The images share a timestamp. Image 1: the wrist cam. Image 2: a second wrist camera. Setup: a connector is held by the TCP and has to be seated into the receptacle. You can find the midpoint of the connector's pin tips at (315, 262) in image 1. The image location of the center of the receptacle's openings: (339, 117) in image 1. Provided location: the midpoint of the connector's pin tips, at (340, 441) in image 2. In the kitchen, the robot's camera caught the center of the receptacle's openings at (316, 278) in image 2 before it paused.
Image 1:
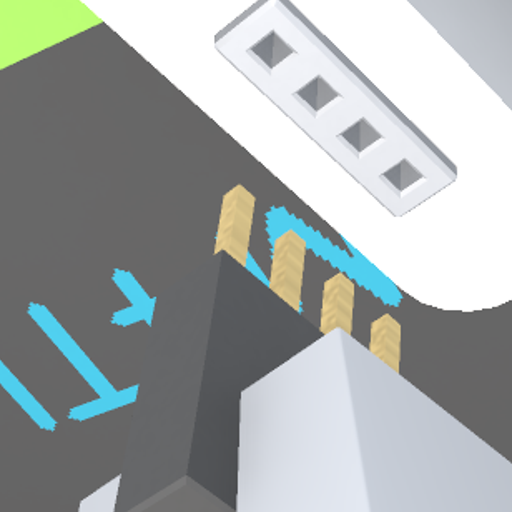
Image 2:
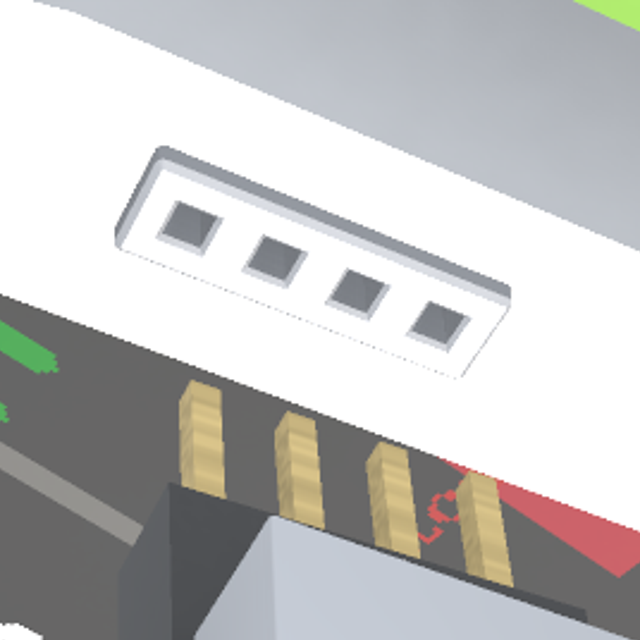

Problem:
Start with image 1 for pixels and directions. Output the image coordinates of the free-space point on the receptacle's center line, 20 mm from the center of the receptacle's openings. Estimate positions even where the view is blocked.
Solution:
(335, 292)
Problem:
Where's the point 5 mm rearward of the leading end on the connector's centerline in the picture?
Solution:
(310, 310)
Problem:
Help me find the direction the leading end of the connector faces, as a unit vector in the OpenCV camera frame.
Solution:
[0.07, -0.73, 0.68]
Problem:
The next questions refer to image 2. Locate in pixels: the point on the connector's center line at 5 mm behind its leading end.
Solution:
(347, 509)
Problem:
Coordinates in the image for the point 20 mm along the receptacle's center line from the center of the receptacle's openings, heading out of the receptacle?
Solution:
(323, 530)
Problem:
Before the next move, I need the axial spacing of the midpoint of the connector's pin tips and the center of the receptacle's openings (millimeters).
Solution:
15
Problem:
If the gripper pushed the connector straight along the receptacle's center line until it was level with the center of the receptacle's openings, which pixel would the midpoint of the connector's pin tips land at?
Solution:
(333, 253)
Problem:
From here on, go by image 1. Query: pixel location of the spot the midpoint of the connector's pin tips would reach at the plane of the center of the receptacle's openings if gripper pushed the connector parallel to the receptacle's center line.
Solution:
(319, 131)
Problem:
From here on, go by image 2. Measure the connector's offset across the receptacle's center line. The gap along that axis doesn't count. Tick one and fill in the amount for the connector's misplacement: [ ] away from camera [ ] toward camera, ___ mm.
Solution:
Toward camera, 2 mm
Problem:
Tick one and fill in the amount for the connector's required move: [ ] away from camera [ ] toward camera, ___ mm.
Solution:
Away from camera, 2 mm
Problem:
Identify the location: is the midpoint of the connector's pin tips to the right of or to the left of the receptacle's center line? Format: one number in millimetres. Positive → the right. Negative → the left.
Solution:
1
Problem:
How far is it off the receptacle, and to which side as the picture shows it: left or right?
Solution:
1 mm to the right
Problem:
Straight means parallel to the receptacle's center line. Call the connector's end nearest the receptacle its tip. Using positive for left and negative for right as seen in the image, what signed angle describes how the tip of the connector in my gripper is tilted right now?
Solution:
2°
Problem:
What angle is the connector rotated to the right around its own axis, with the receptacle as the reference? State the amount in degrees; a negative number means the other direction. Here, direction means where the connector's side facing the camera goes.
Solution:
-1
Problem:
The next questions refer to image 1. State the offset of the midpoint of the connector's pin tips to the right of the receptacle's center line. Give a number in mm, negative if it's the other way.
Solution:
-1
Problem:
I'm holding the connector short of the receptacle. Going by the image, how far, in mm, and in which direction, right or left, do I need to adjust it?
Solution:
1 mm, right
